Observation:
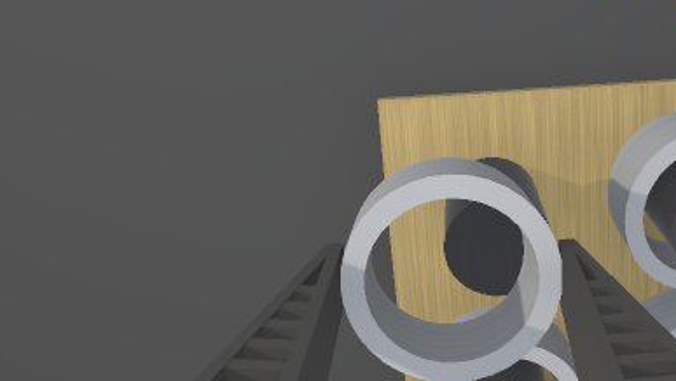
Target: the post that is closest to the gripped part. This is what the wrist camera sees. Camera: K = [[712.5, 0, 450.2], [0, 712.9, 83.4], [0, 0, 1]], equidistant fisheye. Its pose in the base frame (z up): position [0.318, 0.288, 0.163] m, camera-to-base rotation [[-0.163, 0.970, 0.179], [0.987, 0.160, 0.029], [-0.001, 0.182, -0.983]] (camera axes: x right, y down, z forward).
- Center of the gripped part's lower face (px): (447, 252)
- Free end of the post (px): (498, 247)
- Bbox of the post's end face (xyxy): [444, 196, 552, 295]
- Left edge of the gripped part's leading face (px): (350, 260)
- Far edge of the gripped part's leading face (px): (455, 341)
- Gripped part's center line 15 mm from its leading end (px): (451, 278)
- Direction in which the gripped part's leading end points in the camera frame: [-0.05, -0.05, 1.00]
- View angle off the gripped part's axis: 16.8 deg
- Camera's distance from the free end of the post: 14.0 cm
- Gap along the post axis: 3.7 mm
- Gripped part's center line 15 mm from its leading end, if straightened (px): (447, 288)
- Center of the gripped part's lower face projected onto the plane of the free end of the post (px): (447, 245)
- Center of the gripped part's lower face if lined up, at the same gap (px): (500, 255)

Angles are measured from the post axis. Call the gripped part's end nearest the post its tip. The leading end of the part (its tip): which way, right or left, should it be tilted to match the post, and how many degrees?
Right, 3.3°

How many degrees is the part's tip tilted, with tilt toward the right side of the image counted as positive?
-3.3°

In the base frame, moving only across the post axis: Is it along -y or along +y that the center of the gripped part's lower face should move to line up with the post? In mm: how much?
+y, 9.9 mm

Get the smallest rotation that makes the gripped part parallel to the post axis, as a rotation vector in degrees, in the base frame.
[2, 8, 0]

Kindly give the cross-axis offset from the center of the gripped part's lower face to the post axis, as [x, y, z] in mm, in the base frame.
[-1.1, 9.9, 0.0]

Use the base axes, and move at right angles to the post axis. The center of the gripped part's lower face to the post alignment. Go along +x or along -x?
-x

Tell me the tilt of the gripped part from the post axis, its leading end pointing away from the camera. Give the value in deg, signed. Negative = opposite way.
7.2
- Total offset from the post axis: 10.0 mm
